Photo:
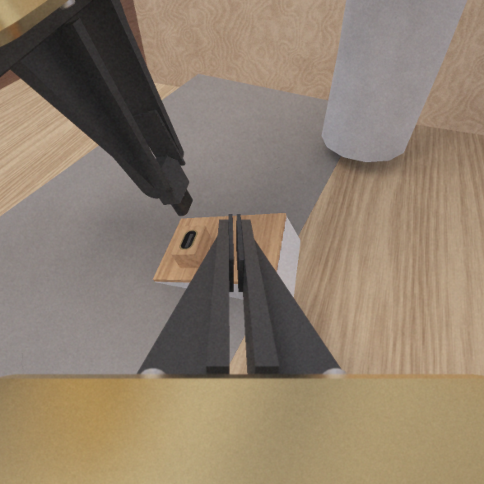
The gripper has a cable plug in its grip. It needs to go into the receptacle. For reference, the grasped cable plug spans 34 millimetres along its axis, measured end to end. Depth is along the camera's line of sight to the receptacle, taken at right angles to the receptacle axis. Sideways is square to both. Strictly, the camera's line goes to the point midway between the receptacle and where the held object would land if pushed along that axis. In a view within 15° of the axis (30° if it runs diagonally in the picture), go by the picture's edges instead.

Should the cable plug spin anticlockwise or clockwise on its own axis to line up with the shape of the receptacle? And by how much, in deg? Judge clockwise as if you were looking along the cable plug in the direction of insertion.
anticlockwise, 2°
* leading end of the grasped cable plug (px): (185, 206)
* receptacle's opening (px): (188, 239)
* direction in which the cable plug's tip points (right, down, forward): [0.33, 0.61, 0.72]
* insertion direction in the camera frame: [0.29, 0.67, 0.68]
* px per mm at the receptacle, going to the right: 1.5
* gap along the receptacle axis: 25 mm
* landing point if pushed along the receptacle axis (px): (199, 234)
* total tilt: 5°
